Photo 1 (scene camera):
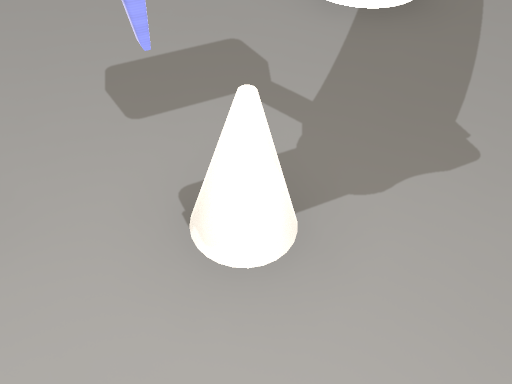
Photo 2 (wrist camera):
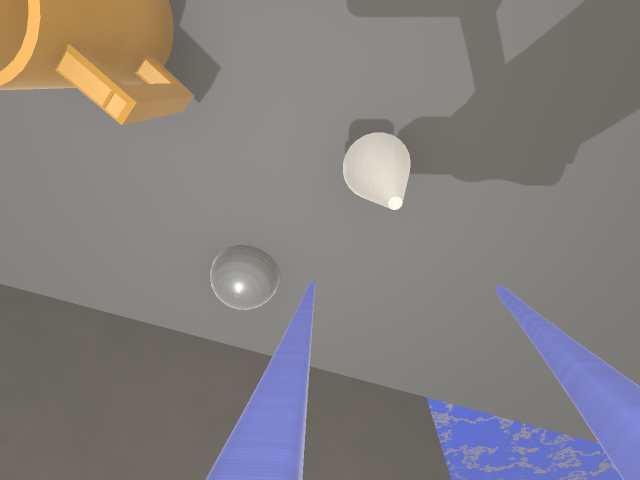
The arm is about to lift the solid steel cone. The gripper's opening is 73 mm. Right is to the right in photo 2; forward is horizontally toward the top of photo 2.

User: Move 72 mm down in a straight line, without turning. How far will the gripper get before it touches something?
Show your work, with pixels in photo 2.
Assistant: Path of the gripper's tip: (405, 286) to (379, 217)
Height above the table: 107 mm to 35 mm
Nothing is in the way.
Answer: All the way
